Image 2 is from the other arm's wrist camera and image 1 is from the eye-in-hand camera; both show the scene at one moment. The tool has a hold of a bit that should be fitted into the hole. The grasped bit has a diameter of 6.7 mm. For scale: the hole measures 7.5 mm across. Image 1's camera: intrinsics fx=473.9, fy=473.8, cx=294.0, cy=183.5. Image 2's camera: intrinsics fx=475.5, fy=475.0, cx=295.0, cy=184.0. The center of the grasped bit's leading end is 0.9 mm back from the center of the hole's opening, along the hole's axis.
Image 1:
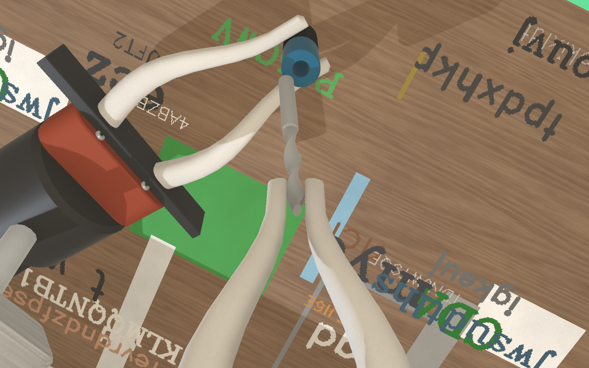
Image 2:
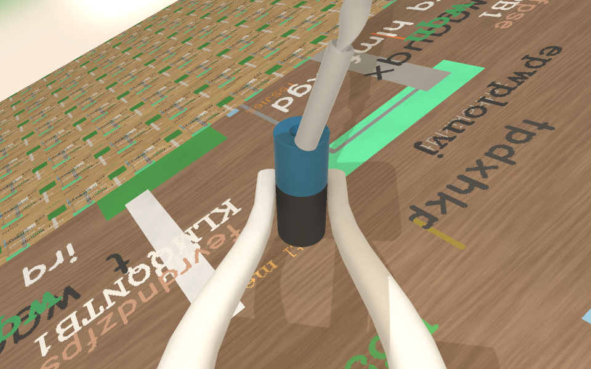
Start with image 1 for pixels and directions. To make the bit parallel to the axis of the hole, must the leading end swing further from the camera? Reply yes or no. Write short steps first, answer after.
If it were straight, the bit would be seen about 21° from end-on
It's seen about 37° from end-on
Its rear end leans 37 - 21 = 16° further from the camera, so its leading end points nearer to the camera
Answer: yes

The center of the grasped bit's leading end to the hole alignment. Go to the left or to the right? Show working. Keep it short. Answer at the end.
Leading end at [285, 80], hole at [300, 68]
Gap along the axis ≈ 0.9 mm
Pushed straight in, it lands at [285, 79]
Its miss has a component of 14.7 px to the left
Scale that way ≈ 2.29 px/mm
Offset = 14.7 / 2.29 = 6.4 mm
Answer: right

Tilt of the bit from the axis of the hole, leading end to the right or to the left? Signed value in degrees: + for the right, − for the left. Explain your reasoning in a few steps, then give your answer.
Leading end at [285, 80]
50 mm back along its center line: [293, 163]
If it were straight, that would be at [282, 132]
The difference has a component of 10.8 px to the right
At about 2.79 px/mm, that's 10.8 / 2.79 = 3.9 mm
Its rear end leans asin(3.9 / 50) = 4° that way, so its leading end points to the left
Answer: -4

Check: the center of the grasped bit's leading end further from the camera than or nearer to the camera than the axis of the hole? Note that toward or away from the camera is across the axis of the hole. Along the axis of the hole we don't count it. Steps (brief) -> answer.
Image 1: leading end at [285, 80], hole at [300, 68]
Image 2: leading end at [305, 144], hole at [301, 130]
Let g be the gap along the axis, d the offset away from image 1's camera, and s the offset to the right in image 1
s ≈ -6.4 mm
In image 1 it looks 4.8 mm out along the axis: 0.34 g + 0.94 d + 0.04 s = 4.8
In image 2 it looks -3.9 mm out along the axis: 0.82 g - 0.29 d + 0.49 s = -3.9
Solving: g = 0.9 mm, d = 5.1 mm
Answer: further
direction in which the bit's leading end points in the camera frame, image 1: [-0.07, -0.75, 0.65]
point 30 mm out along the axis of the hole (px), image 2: [301, 34]
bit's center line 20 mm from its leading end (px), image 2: [326, 87]
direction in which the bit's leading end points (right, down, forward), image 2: [-0.26, 0.68, 0.69]
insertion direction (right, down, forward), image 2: [0.01, 0.75, 0.66]
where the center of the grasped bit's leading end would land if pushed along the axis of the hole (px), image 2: [305, 147]

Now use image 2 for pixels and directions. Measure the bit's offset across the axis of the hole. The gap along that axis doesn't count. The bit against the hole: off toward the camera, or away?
toward the camera

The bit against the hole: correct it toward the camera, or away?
away
